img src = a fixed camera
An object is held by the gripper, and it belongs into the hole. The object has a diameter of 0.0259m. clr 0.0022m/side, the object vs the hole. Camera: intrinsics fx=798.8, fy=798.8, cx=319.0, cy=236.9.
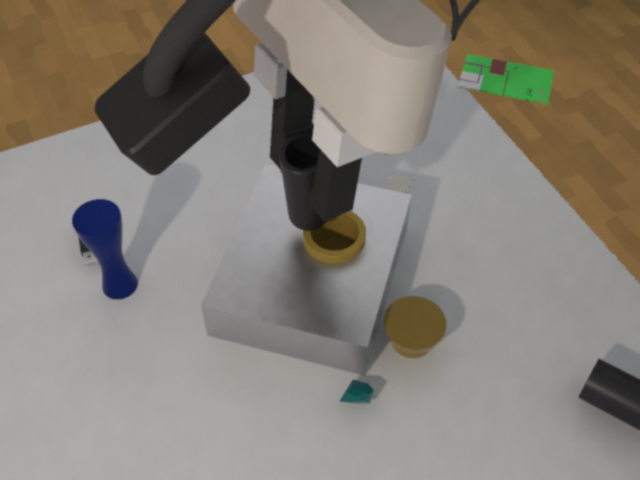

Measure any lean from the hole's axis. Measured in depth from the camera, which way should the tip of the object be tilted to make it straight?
Toward the camera
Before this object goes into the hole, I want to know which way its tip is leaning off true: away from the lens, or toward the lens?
Away from the lens
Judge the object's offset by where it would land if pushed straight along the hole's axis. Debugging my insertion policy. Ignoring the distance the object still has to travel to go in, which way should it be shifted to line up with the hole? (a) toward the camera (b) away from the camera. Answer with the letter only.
a
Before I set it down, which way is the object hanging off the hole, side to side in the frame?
Left
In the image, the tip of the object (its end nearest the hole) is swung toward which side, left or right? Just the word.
right
